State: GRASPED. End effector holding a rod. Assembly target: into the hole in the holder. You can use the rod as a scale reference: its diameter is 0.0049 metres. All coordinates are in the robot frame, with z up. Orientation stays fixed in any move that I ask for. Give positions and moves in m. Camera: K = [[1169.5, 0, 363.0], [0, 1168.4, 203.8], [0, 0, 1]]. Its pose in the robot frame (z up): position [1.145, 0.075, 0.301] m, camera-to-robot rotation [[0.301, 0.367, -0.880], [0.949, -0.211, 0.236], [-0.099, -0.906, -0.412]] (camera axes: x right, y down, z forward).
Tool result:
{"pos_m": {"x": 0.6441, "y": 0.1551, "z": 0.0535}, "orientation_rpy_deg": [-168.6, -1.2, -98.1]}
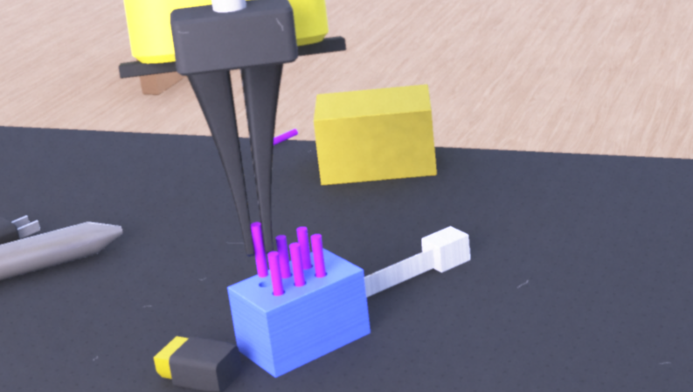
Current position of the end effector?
{"x": 0.6441, "y": 0.1551, "z": 0.0535}
